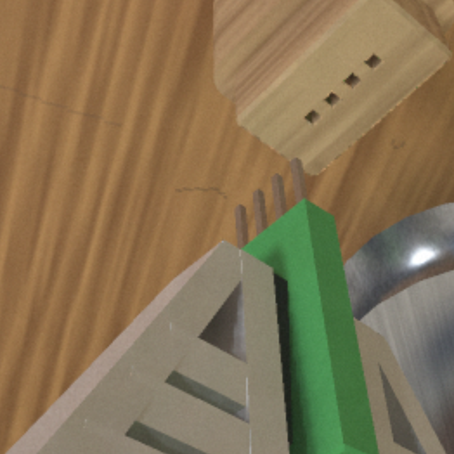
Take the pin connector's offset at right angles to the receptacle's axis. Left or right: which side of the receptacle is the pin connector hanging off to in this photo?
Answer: left
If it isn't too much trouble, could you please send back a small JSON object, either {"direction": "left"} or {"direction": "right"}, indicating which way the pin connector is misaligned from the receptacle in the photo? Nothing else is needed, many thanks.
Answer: {"direction": "left"}
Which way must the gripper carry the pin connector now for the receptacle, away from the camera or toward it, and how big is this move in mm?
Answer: Toward the camera, 7.7 mm.
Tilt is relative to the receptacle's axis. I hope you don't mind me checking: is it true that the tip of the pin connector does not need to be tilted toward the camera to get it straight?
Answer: Yes
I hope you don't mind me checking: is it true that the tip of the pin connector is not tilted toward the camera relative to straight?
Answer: No
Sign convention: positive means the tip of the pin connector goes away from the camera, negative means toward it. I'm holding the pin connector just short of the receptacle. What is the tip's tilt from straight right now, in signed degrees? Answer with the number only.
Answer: -6
